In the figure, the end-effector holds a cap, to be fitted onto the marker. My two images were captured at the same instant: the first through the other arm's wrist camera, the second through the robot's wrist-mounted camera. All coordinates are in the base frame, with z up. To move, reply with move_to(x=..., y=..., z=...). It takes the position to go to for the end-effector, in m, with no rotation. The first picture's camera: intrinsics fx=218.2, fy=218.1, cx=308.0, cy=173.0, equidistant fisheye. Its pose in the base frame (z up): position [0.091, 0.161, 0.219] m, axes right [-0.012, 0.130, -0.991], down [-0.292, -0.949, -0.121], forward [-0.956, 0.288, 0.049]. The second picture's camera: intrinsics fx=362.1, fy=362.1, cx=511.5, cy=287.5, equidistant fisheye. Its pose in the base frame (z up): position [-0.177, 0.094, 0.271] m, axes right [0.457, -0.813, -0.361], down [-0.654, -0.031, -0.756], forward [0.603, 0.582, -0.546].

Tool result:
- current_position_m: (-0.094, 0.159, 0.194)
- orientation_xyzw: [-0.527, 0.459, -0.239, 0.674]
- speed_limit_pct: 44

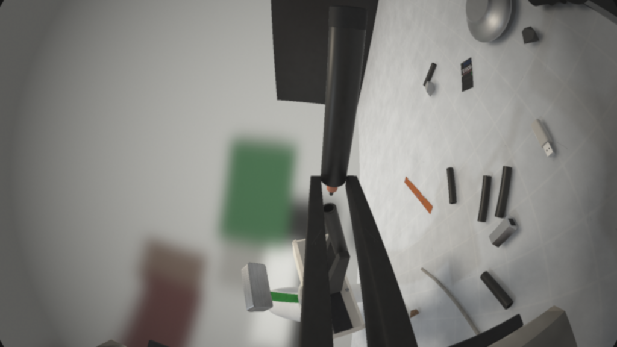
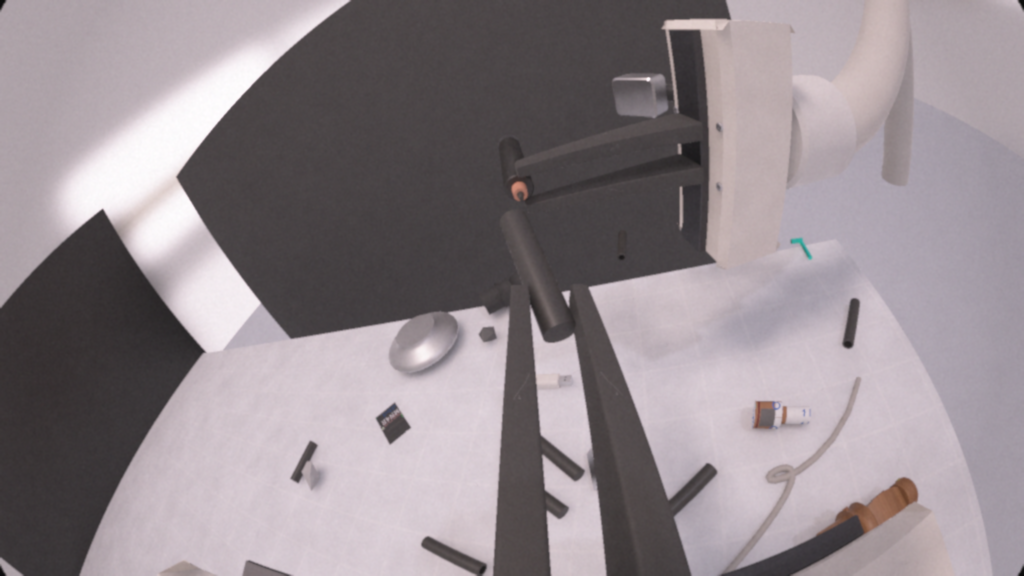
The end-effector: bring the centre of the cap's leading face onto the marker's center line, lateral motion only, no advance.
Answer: move_to(x=-0.091, y=0.154, z=0.193)
